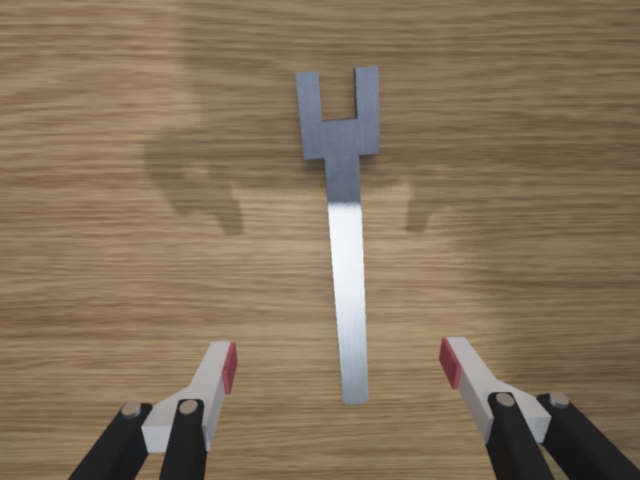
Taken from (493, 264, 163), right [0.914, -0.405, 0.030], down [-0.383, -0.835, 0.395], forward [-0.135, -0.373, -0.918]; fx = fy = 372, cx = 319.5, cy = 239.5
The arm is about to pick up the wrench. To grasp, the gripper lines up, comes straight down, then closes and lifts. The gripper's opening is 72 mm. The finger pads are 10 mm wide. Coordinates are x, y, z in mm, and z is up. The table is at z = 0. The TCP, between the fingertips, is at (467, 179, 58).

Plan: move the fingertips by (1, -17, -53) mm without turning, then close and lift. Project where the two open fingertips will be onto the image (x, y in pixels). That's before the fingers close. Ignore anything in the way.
(274, 304) and (417, 301)

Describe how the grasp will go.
It's held firmly, and lifts cleanly.

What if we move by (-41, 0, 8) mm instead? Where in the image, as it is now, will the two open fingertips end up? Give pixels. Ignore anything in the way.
(128, 408) and (337, 403)

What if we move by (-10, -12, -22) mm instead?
(239, 345) and (408, 342)

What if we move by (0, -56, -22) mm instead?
(304, 408) and (458, 404)

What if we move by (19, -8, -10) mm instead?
(295, 331) and (483, 327)

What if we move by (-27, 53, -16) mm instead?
(101, 237) and (308, 235)
